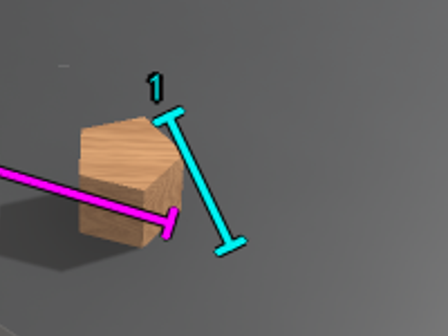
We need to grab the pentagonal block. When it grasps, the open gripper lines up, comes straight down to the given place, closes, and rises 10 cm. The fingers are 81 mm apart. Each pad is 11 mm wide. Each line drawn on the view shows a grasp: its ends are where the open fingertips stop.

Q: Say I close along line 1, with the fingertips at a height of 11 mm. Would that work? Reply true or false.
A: false
